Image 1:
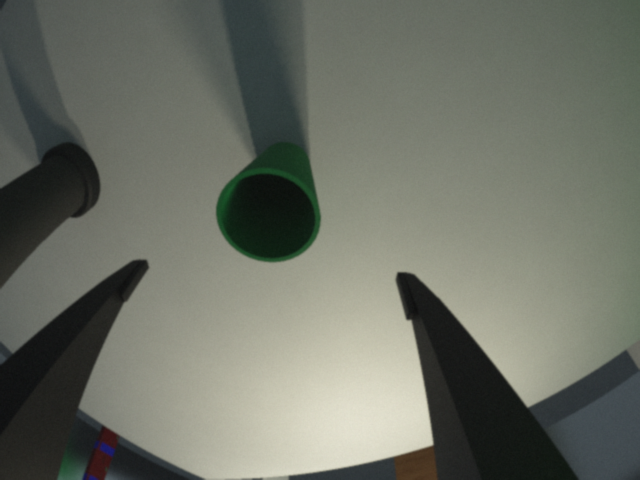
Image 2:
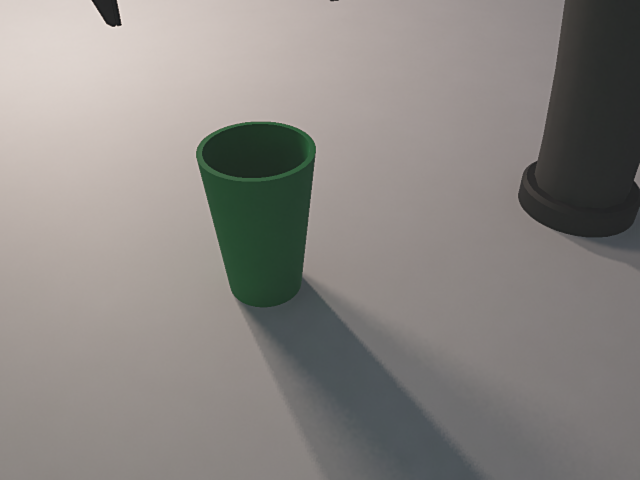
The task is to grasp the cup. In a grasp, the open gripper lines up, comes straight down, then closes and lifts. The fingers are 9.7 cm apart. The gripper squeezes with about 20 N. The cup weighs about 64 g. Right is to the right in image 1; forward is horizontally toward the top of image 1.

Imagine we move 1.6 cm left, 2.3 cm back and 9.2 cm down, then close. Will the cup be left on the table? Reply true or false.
false

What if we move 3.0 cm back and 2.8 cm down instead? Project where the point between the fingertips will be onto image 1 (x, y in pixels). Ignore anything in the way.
(279, 285)

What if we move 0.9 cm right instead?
(290, 271)

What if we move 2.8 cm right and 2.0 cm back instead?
(338, 310)

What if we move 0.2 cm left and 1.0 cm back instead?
(264, 291)
